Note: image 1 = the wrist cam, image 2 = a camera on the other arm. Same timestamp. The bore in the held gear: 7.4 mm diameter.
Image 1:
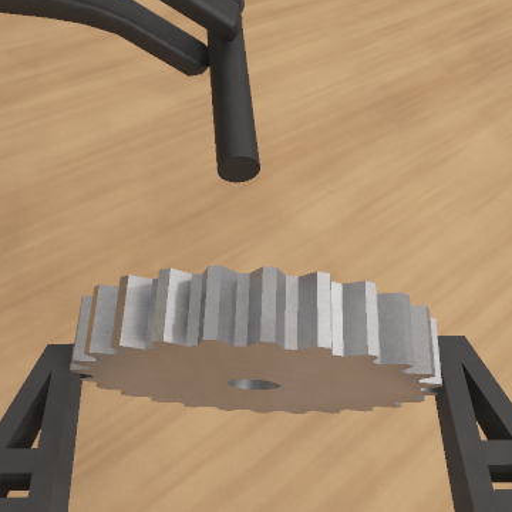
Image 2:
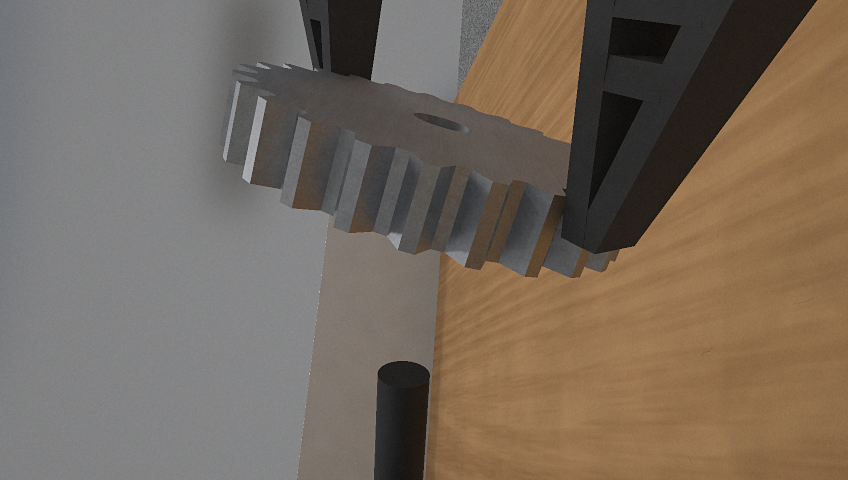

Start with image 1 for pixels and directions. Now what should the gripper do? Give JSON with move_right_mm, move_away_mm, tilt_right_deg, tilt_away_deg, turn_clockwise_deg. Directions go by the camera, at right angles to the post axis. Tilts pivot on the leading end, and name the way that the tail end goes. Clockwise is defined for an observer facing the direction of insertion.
{"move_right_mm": -0.2, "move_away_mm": -1.7, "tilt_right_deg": 8, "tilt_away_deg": -10, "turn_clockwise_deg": 0}
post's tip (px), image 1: [238, 169]
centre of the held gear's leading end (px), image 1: [255, 323]
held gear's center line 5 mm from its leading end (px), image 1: [254, 359]
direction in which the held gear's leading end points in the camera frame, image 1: [0.05, -0.86, 0.51]
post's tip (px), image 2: [403, 374]
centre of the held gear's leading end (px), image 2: [423, 186]
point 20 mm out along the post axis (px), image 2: [410, 236]
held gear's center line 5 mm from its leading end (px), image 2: [434, 148]
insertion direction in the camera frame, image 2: [-0.05, 0.95, 0.32]
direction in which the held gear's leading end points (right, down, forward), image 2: [-0.28, 0.91, 0.32]
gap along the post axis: 26.4 mm
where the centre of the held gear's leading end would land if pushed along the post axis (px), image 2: [413, 370]
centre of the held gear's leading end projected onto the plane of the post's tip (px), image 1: [240, 175]
